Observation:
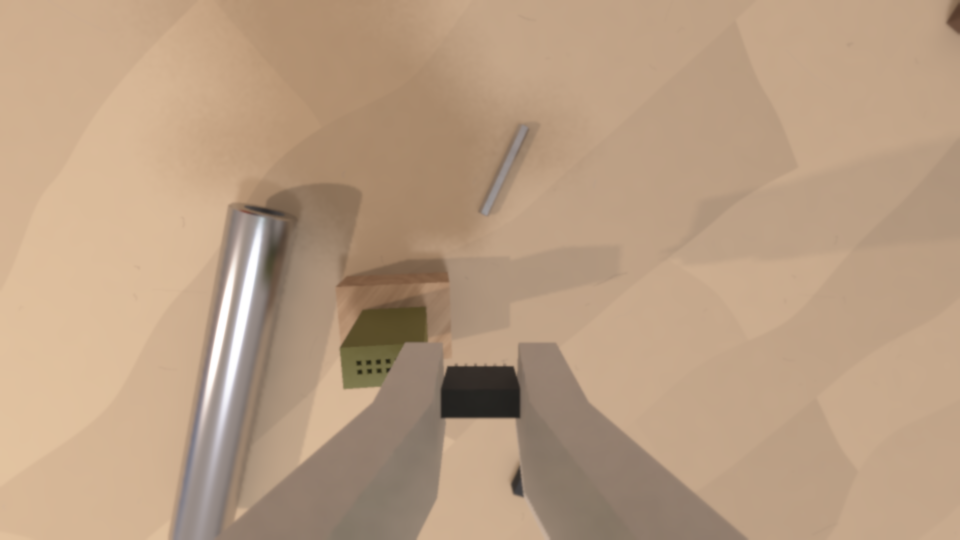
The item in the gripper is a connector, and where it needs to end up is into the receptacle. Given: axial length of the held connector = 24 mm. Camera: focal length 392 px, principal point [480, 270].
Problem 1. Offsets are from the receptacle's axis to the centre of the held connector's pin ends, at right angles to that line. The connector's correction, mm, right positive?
-25.6 mm
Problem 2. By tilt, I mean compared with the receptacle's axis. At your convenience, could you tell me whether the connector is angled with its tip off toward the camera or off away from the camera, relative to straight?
Away
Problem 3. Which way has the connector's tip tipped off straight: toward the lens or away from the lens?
Away from the lens, by 9°.
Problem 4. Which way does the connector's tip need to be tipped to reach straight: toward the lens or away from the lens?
Toward the lens, by 9°.
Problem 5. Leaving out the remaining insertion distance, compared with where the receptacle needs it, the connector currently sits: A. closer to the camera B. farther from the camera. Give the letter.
A
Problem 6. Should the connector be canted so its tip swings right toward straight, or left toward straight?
Left
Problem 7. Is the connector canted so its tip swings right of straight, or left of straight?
Right
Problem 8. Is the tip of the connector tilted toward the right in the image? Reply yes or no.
yes
